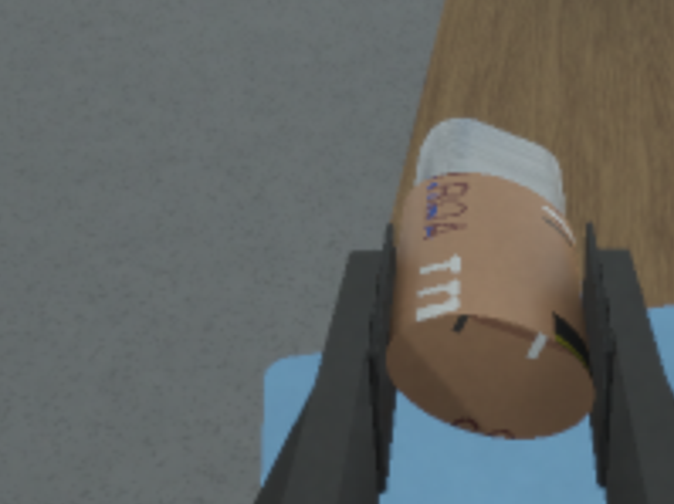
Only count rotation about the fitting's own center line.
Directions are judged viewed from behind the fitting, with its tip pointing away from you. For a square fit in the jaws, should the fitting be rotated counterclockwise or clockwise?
counterclockwise

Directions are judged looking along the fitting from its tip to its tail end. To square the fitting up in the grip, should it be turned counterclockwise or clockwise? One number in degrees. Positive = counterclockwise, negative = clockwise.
-24

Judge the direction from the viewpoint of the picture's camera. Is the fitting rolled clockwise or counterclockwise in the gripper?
clockwise

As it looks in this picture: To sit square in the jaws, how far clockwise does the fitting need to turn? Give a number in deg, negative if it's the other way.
-24
